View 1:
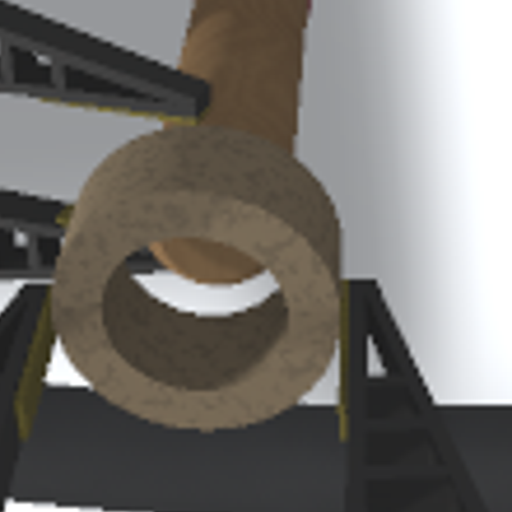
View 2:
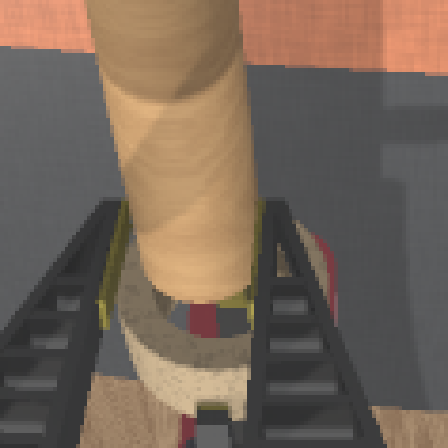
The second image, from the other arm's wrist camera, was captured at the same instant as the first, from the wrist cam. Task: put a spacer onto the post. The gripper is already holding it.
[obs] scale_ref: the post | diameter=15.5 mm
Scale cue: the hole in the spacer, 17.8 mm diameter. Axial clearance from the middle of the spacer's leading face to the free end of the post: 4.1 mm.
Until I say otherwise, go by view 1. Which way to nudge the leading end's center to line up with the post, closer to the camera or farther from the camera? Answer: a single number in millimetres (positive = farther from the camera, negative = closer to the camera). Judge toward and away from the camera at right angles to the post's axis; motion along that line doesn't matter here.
1.6
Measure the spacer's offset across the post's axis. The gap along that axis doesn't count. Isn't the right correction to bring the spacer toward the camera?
No
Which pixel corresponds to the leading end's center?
[206, 242]
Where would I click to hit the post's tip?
[213, 235]
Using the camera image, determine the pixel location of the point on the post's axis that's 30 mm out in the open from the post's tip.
[184, 414]
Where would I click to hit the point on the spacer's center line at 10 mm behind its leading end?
[197, 298]
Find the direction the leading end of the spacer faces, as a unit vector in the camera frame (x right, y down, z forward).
[-0.01, -0.35, 0.94]
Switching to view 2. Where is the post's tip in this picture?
[204, 261]
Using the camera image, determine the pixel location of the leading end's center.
[220, 280]
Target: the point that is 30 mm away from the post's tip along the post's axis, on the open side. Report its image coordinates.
[225, 378]
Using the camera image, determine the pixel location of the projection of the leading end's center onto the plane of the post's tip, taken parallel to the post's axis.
[217, 262]
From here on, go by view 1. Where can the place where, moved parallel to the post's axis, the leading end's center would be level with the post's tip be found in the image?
[210, 221]
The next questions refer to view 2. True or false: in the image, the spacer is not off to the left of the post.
True
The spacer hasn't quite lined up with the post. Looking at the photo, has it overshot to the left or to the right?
It has overshot to the right.
